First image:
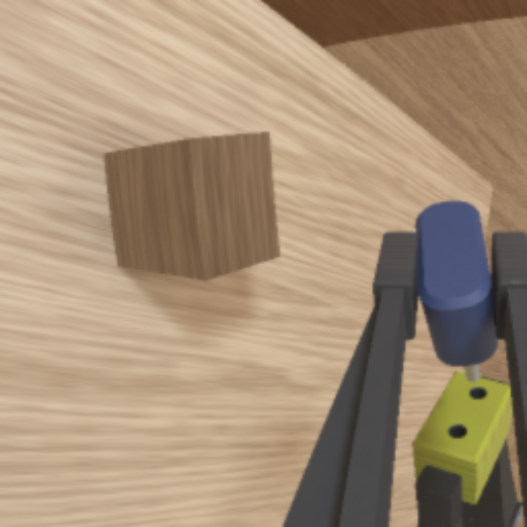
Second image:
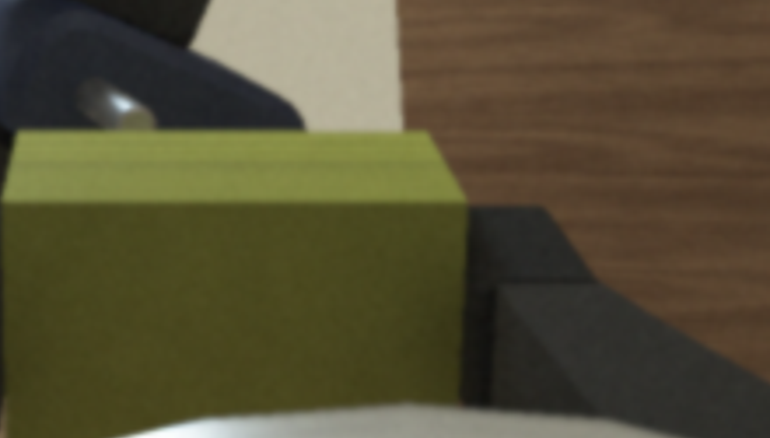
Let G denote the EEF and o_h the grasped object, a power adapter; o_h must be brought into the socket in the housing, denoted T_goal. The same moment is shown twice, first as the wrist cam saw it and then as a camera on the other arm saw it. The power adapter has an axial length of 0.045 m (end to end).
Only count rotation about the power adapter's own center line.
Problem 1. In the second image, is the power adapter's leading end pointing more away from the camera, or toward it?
Toward
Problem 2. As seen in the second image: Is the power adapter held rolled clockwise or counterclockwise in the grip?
Clockwise
